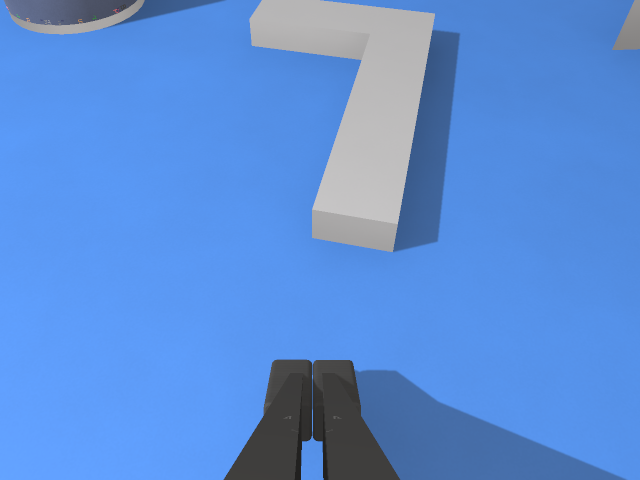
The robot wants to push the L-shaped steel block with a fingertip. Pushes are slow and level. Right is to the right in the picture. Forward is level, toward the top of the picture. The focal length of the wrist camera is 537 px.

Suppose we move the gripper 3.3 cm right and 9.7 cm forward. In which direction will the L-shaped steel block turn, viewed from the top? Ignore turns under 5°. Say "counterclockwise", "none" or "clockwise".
counterclockwise
